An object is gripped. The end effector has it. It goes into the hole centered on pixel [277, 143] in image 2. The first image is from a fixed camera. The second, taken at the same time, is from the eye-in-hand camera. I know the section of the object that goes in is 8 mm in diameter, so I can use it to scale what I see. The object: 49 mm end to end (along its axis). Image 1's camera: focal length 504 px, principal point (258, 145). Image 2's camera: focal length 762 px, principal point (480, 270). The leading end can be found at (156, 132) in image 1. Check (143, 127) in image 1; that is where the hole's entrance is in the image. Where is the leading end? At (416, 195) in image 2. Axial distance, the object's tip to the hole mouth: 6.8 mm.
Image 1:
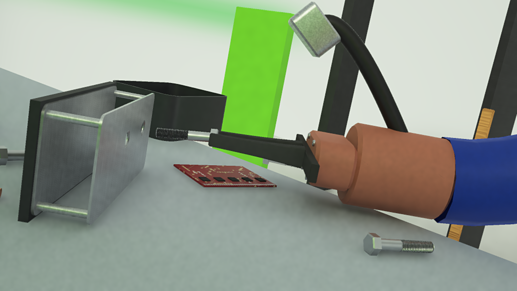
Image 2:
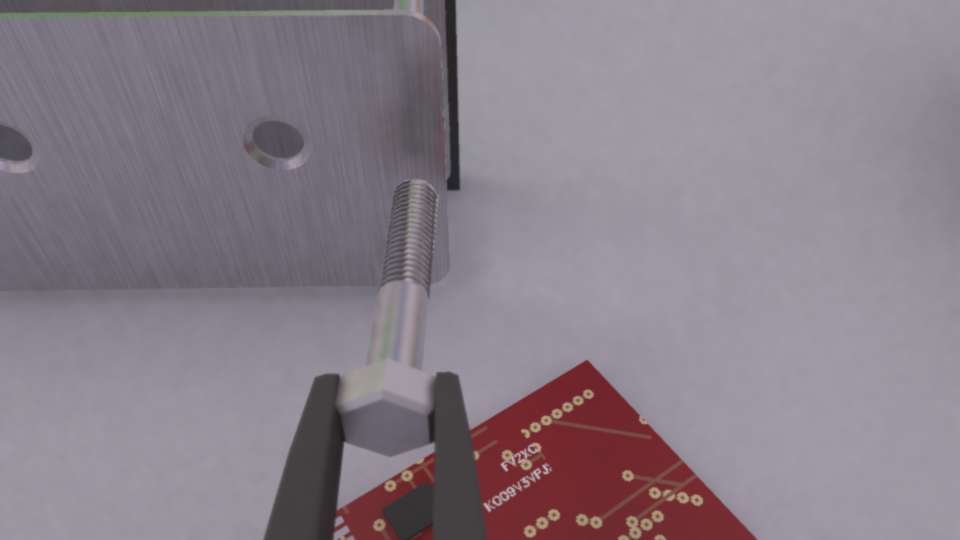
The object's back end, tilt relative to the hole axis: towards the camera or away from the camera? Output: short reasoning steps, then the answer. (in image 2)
If it were straight, the object would be seen about 43° from end-on
It's seen about 38° from end-on
Its back end leans 43 - 38 = 5° towards the camera, so its leading end points away from the camera
Final answer: towards
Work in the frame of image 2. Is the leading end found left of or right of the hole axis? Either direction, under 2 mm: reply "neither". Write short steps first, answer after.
Leading end at (416, 195), hole at (277, 143)
Gap along the axis ≈ 6.8 mm
Pushed straight in, it lands at (417, 170)
Its miss has a component of 142.5 px right
Scale that way ≈ 5.73 px/mm
Offset = 142.5 / 5.73 = 24.9 mm
Final answer: right
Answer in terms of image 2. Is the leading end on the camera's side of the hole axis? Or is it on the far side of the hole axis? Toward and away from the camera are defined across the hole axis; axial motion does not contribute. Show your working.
Image 2: leading end at (416, 195), hole at (277, 143)
Image 1: leading end at (156, 132), hole at (143, 127)
Let g be the gap along the axis, d the offset away from image 2's camera, and s the offset to the right in image 2
s ≈ 24.9 mm
In image 2 it looks 2.3 mm out along the axis: 0.65 g + 0.75 d - 0.1 s = 2.3
In image 1 it looks 11.3 mm out along the axis: 0.98 g - 0.01 d + 0.18 s = 11.3
Solving: g = 7.0 mm, d = 0.4 mm
Final answer: far side
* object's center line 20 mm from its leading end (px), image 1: (181, 134)
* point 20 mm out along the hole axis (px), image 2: (257, 225)
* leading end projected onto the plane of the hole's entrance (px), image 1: (148, 131)
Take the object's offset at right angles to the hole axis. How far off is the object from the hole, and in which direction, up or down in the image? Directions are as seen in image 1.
1.6 mm down
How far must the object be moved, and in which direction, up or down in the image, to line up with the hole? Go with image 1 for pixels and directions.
1.6 mm up
